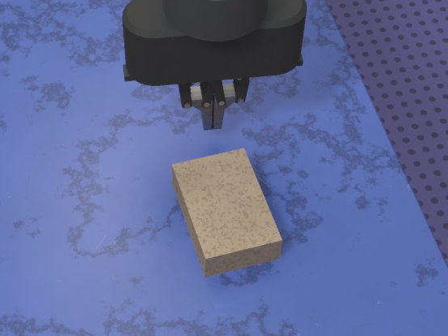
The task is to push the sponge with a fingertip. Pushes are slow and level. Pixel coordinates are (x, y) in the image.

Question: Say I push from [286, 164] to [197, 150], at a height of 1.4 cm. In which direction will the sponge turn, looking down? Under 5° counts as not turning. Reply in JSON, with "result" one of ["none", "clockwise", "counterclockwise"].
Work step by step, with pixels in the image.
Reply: In the image, it goes mostly left.
The center of mass is at [225, 211].
The push's line passes above the center of mass.
Pushing left, above the center of mass, turns it counterclockwise.
Answer: {"result": "counterclockwise"}
